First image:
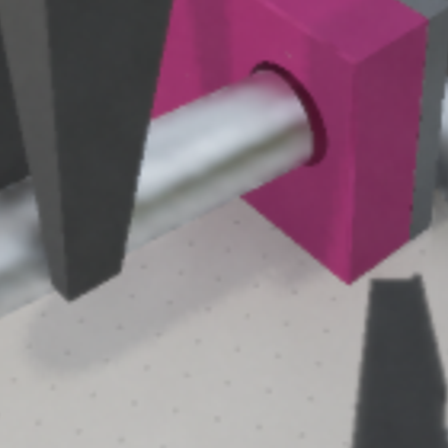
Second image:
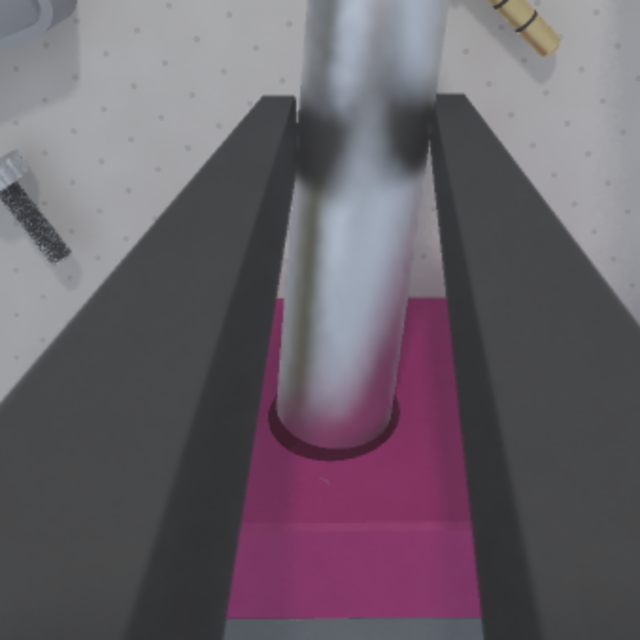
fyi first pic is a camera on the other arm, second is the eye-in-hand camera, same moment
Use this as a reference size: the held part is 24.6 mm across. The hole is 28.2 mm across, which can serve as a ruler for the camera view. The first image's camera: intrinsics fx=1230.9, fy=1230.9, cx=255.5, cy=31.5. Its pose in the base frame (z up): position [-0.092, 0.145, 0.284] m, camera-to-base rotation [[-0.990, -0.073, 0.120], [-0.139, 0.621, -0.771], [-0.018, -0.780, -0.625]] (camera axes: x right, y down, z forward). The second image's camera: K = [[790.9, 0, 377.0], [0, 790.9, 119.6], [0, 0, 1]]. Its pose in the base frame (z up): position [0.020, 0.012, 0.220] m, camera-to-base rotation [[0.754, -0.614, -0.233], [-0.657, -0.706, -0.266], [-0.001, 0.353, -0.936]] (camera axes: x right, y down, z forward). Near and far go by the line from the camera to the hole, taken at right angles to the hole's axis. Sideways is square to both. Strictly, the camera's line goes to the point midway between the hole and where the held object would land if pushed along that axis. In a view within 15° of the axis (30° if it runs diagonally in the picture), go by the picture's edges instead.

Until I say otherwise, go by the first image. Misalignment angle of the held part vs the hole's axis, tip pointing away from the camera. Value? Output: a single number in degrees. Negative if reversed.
-3.8

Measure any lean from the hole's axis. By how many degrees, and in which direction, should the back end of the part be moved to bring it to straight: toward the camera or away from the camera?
3.8°, toward the camera

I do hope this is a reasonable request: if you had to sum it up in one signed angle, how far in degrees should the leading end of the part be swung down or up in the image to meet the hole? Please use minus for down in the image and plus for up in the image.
+5.4°

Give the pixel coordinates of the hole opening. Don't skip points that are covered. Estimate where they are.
(286, 114)

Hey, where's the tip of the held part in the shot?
(281, 117)

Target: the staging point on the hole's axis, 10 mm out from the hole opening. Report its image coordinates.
(255, 133)

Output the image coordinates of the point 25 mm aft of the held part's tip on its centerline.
(193, 159)

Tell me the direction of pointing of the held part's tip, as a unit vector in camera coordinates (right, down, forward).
[0.82, -0.36, 0.44]

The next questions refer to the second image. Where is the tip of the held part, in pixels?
(334, 405)

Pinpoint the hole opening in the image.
(334, 411)

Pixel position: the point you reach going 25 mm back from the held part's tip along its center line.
(344, 307)

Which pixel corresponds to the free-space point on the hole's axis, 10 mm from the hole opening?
(332, 373)

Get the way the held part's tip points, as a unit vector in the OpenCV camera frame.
[-0.11, 0.93, 0.36]

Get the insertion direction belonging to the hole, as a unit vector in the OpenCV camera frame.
[0.01, 0.94, 0.35]

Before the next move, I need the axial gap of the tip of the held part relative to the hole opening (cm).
0.16

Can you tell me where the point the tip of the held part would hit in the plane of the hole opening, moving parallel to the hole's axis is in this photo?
(334, 411)

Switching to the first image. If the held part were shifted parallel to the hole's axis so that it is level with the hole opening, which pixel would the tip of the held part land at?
(286, 114)
